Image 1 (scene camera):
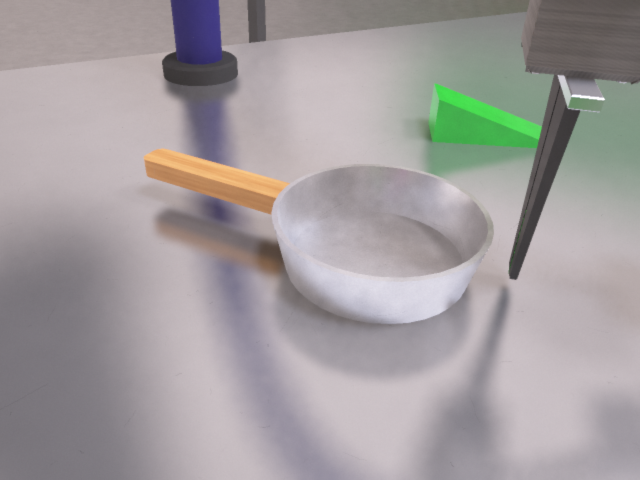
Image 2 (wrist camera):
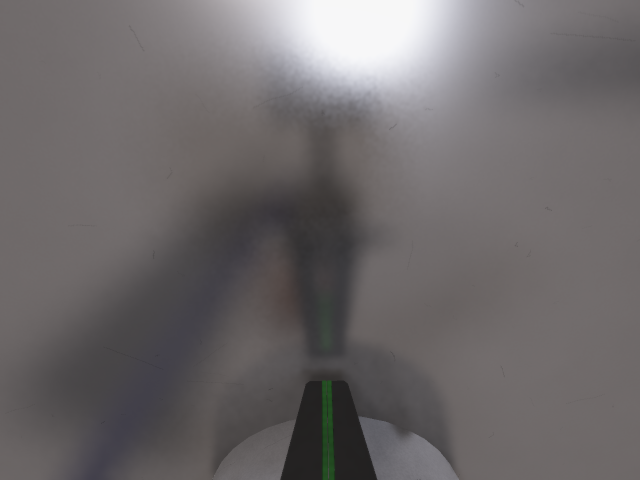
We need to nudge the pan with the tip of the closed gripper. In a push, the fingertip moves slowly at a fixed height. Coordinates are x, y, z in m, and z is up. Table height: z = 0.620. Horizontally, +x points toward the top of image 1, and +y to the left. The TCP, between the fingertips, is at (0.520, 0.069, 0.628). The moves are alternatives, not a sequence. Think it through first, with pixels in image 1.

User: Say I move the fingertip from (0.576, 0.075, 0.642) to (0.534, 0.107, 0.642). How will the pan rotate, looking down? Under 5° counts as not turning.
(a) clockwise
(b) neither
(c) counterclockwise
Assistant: Center of mass: (363, 240)
Path: (483, 206) to (449, 240)
Looking along the push, its line passes 0.048 m left of the center of mass.
Pushing on the left turns it clockwise.
Answer: a

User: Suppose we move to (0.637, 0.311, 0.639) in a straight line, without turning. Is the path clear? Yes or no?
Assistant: Path of the gripper's tip: (512, 273) to (162, 162)
Height above the table: 0.008 m to 0.019 m
After 0.016 m, a finger hits the pan at (492, 222).
Answer: No

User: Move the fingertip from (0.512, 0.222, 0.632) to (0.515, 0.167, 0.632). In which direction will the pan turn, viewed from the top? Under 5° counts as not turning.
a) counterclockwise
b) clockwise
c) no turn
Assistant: Center of mass: (363, 240)
Path: (262, 269) to (353, 268)
Looking along the push, its line passes 0.029 m right of the center of mass.
Pushing on the right turns it counterclockwise.
Answer: a

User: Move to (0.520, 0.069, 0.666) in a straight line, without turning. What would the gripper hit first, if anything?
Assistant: Path of the gripper's tip: (512, 273) to (527, 220)
Height above the table: 0.008 m to 0.046 m
Nothing is in the way.
Answer: Nothing

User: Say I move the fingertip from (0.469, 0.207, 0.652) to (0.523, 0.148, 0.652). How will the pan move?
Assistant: Center of mass: (363, 240)
Path: (282, 292) to (386, 235)
Looking along the push, its line passes 0.023 m right of the center of mass.
Pushing on the right turns it counterclockwise.
Answer: It slides, and turns counterclockwise by about 20° (seen from above).

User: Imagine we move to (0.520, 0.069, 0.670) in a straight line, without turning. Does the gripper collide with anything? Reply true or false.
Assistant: Path of the gripper's tip: (512, 273) to (529, 215)
Height above the table: 0.008 m to 0.050 m
Nothing is in the way.
Answer: false

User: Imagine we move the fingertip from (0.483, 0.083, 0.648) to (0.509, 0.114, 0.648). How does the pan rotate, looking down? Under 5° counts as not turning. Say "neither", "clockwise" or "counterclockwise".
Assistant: Center of mass: (363, 240)
Path: (514, 284) to (447, 255)
Looking along the push, its line passes 0.002 m right of the center of mass.
That leaves almost no lever to turn it.
Answer: neither

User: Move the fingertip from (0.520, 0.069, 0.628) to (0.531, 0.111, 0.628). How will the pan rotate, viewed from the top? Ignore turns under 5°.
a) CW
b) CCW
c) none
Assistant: Center of mass: (363, 240)
Path: (512, 273) to (440, 260)
The line of the push goes through the center of mass.
That leaves almost no lever to turn it.
Answer: c
